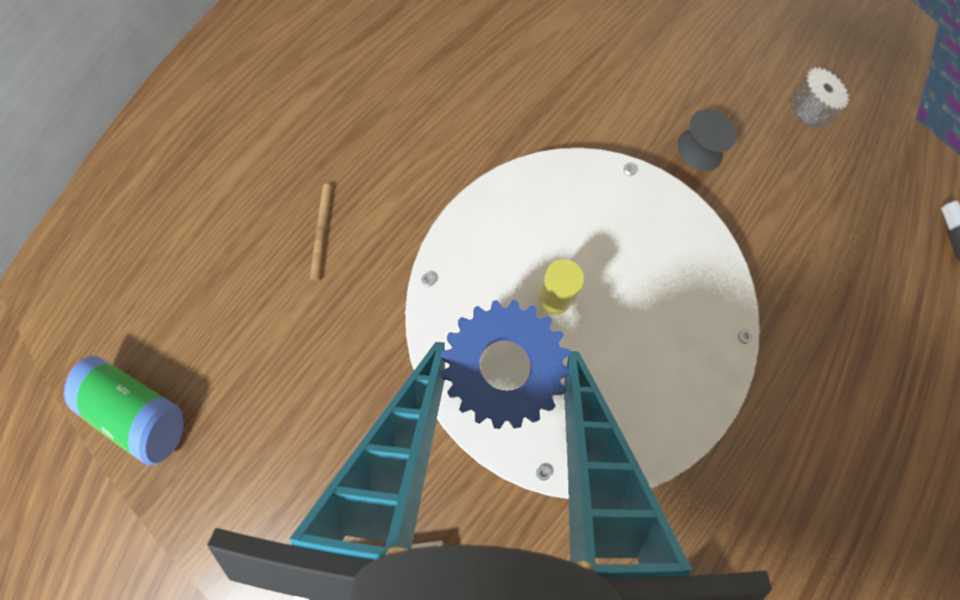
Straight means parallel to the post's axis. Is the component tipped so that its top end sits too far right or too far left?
right
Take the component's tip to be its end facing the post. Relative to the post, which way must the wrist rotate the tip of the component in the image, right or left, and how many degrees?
Right, 4 degrees
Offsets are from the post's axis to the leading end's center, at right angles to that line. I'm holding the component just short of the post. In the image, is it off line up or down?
down
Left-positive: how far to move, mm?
-21 mm
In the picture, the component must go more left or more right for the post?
More right
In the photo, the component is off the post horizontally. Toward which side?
The left side
